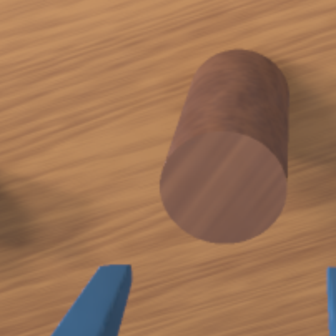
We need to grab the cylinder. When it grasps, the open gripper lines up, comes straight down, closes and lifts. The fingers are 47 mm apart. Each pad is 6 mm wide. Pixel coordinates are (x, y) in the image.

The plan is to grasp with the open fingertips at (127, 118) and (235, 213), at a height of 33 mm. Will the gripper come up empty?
Yes.
